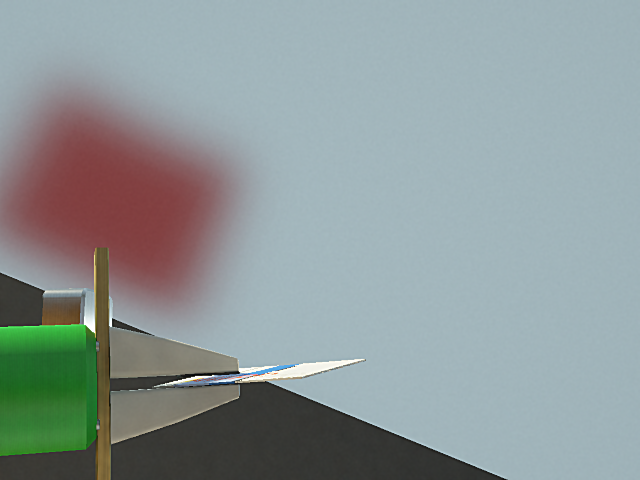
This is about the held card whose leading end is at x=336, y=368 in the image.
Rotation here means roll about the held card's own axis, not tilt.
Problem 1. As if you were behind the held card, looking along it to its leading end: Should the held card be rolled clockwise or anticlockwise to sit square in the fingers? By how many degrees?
anticlockwise, 7 deg
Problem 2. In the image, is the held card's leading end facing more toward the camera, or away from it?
toward
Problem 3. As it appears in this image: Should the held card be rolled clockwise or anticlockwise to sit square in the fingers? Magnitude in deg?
clockwise, 7 deg
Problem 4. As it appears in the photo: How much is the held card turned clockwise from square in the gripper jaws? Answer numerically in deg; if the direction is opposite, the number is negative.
-7
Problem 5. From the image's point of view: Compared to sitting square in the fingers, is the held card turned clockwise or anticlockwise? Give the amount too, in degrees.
anticlockwise, 7 deg
